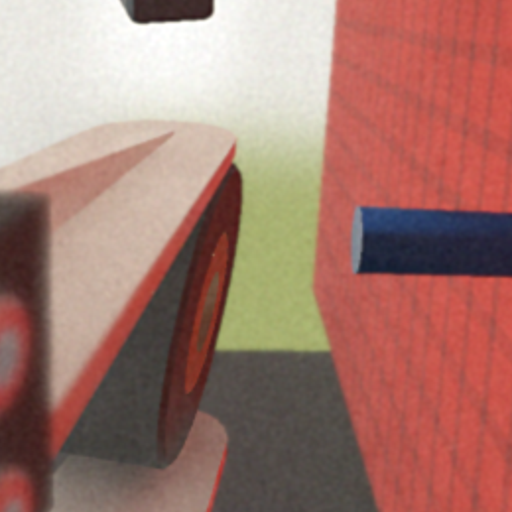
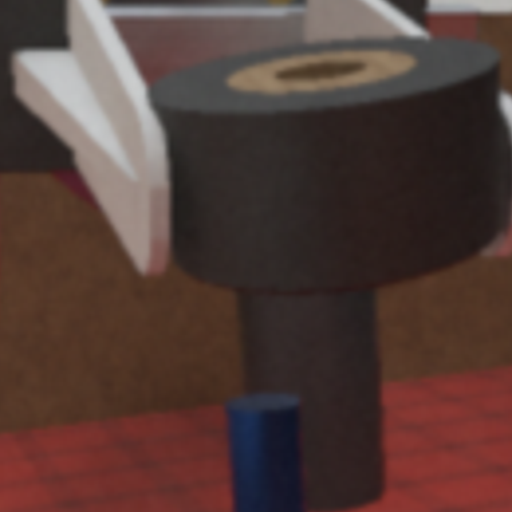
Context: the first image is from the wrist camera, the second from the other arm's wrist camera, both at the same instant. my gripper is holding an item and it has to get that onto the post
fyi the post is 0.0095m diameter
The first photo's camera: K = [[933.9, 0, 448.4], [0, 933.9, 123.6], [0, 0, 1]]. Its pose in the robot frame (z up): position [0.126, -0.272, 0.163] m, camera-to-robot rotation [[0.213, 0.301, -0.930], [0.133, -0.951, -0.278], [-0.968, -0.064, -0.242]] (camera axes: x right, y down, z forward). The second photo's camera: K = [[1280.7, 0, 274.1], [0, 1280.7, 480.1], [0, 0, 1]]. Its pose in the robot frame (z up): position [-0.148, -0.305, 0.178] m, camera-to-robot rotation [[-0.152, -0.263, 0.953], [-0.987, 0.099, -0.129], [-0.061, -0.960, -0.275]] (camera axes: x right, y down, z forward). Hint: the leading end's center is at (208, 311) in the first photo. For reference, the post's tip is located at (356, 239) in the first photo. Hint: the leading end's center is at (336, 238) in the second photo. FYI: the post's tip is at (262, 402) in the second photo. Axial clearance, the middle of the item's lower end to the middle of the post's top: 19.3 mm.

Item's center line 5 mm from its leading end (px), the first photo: (171, 305)
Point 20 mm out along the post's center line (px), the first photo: (207, 234)
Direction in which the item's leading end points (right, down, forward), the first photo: [0.98, 0.20, 0.08]
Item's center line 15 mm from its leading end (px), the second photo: (325, 115)
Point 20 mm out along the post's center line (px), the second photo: (252, 240)
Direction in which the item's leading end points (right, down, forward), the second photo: [0.11, 0.88, 0.46]
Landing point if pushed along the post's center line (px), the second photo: (343, 391)
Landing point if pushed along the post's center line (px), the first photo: (349, 313)
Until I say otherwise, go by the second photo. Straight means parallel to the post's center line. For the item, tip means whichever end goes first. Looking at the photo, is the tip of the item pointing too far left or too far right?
It's pointing too far right.
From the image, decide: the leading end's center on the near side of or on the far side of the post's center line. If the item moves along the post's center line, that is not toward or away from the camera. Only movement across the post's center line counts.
Far side
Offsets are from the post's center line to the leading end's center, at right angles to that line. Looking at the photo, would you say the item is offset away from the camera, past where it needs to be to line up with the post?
Yes
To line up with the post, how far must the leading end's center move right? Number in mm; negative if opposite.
-10.2
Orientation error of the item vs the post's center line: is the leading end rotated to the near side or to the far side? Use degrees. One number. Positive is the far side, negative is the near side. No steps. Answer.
12
